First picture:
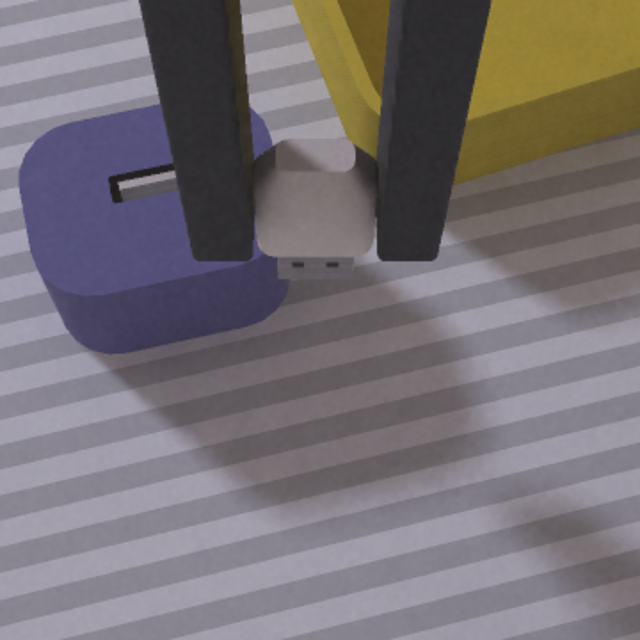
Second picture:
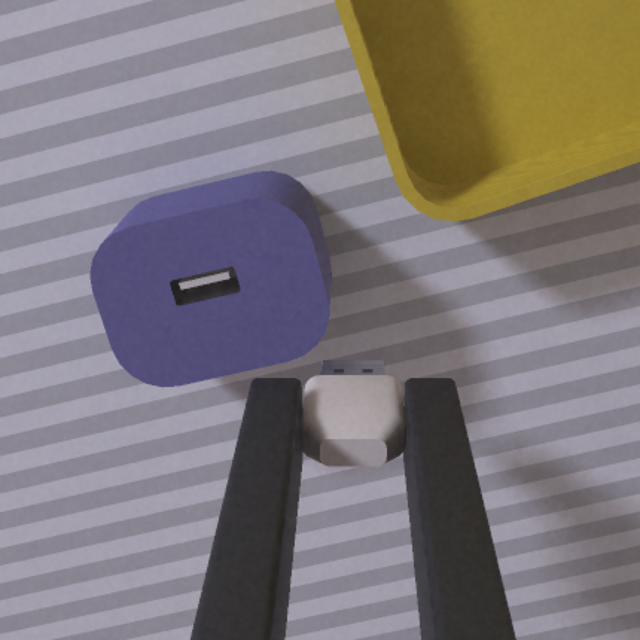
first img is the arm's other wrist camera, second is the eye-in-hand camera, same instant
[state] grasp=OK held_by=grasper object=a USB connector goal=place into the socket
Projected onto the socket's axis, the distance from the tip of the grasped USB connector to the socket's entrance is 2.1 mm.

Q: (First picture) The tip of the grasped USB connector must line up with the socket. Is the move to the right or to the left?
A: left
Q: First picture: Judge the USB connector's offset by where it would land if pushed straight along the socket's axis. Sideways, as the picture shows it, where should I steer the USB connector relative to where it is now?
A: Further left
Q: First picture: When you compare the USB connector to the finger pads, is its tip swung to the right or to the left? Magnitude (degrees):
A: 0.0 degrees
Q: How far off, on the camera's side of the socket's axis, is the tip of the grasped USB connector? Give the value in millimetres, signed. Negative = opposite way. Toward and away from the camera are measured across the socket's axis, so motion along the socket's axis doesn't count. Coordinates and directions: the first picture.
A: 20
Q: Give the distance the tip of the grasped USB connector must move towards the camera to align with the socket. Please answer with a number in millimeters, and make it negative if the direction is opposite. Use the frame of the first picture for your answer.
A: -20
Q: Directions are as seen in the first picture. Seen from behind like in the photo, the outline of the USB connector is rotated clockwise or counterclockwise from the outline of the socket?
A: clockwise
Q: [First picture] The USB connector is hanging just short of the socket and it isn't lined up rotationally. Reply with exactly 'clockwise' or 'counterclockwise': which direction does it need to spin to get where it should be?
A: counterclockwise
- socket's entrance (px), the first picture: [147, 182]
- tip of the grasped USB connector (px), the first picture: [315, 266]
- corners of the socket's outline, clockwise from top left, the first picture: [107, 176], [182, 161], [188, 188], [112, 204]
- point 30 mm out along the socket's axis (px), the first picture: [122, 84]
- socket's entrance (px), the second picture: [205, 286]
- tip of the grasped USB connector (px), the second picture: [353, 371]
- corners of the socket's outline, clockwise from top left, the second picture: [168, 281], [234, 265], [241, 291], [176, 306]
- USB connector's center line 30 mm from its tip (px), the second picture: [353, 436]
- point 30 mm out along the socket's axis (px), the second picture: [181, 339]
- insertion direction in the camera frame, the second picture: [0.00, -0.35, 0.94]
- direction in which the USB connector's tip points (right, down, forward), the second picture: [0.00, -0.35, 0.94]
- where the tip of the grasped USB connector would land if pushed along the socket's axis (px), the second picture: [353, 367]
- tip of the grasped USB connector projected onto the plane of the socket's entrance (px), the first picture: [315, 272]
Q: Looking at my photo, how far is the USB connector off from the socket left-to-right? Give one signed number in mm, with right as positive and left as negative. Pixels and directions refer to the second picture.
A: +30 mm
